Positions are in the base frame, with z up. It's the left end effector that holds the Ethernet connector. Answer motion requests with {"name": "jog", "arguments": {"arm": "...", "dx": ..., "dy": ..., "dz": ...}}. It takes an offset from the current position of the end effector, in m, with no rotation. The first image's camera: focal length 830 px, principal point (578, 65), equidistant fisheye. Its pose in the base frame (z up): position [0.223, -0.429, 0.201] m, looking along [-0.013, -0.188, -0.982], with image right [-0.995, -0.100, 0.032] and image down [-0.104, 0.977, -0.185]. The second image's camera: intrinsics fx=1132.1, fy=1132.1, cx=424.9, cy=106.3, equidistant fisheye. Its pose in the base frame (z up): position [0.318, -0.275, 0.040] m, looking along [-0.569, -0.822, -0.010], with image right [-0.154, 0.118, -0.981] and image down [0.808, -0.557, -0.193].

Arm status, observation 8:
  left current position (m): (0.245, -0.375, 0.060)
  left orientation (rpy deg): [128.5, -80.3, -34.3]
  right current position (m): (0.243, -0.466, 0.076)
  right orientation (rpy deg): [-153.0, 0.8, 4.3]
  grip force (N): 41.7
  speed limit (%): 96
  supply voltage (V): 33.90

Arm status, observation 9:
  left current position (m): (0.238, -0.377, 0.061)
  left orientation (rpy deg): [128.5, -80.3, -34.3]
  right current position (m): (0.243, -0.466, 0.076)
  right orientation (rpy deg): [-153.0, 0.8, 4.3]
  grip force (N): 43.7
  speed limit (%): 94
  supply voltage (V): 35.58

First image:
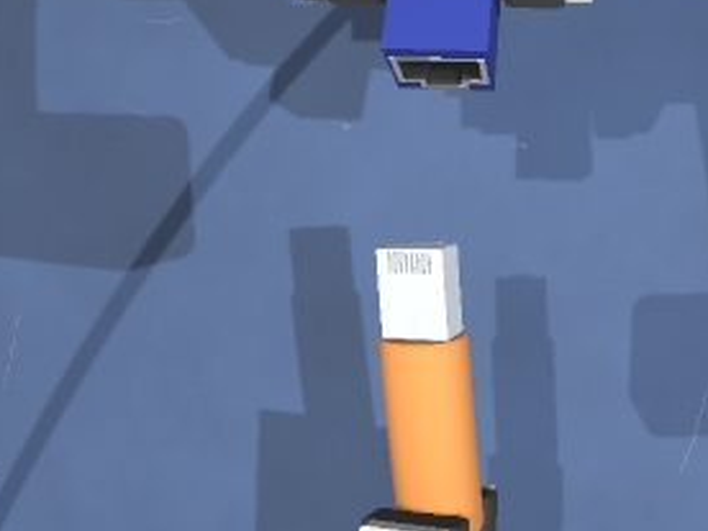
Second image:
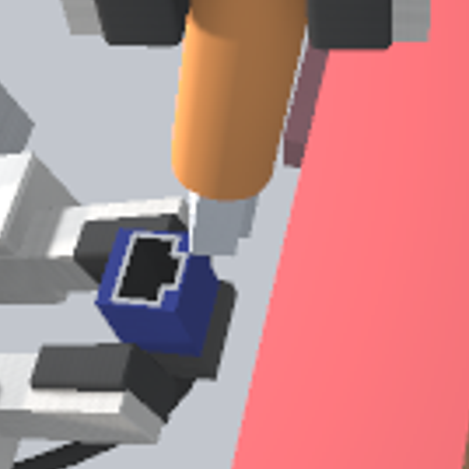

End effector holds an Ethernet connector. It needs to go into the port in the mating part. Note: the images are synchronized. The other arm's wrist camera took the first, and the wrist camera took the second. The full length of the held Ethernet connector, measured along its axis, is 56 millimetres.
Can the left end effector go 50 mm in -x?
{"name": "jog", "arguments": {"arm": "left", "dx": -0.050, "dy": 0.000, "dz": 0.000}}

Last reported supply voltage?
35.58 V
